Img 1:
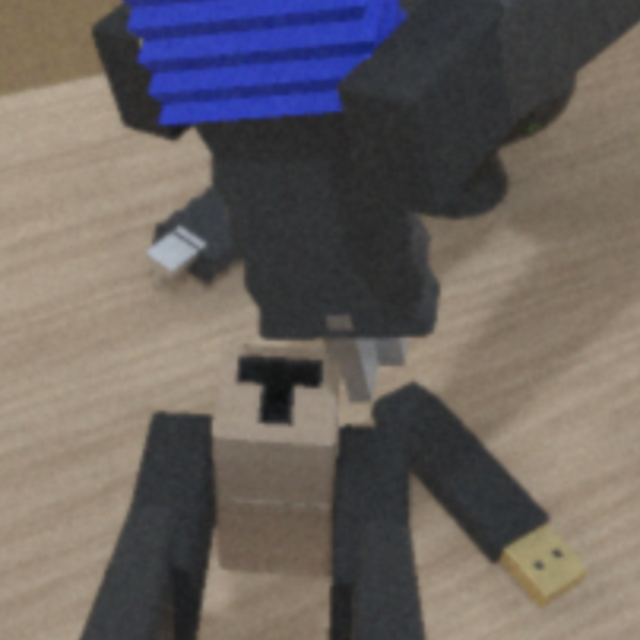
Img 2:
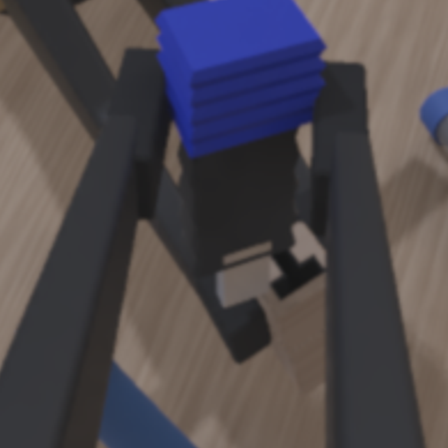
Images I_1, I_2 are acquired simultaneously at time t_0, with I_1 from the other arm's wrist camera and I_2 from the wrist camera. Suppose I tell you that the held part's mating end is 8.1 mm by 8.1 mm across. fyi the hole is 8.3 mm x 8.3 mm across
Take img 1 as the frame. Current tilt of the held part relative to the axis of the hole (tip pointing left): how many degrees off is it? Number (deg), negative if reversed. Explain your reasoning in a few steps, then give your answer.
Tip at (366, 374)
30 mm back along its center line: (305, 143)
If it were straight, that would be at (378, 150)
The difference has a component of 72.9 px left
At about 10.91 px/mm, that's 72.9 / 10.91 = 6.7 mm
Its tail end leans asin(6.7 / 30) = 13° that way, so its tip points right
=> -13

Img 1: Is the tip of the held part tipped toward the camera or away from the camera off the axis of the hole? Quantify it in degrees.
Toward, 3 degrees

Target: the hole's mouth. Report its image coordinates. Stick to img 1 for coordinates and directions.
(278, 390)

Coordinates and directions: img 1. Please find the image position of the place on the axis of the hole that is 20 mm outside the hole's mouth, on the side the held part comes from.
(277, 253)

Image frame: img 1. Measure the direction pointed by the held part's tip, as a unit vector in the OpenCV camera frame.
[0.24, 0.82, 0.52]

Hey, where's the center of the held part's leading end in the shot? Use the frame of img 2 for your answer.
(237, 280)

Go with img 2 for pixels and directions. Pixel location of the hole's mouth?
(289, 265)

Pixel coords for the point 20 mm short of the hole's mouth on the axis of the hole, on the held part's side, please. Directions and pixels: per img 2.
(265, 188)

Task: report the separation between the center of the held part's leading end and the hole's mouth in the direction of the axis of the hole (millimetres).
3.7 mm

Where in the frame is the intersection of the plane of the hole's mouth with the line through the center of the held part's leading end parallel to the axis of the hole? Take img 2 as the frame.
(241, 294)

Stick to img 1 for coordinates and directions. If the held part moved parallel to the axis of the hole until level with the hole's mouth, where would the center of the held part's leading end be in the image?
(365, 398)

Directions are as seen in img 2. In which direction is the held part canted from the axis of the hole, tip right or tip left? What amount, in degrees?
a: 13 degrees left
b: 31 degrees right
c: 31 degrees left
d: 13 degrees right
a

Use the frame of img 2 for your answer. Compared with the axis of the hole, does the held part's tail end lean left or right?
Right
